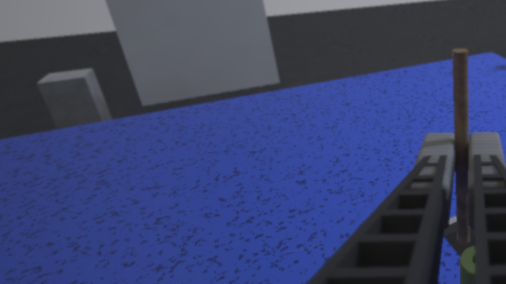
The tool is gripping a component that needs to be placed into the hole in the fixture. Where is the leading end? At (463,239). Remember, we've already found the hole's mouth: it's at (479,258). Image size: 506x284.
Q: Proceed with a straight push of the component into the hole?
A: No. Swing the component's top 2° towards the camera, pivoting on its leading end. Shift the component 5 mm right and 6 mm towards the camera. Then push it straight in.
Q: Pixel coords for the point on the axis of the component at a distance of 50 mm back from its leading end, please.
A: (461,103)
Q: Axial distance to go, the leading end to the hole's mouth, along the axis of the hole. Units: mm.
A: 2 mm
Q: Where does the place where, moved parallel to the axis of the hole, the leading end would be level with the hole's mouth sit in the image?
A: (463,245)
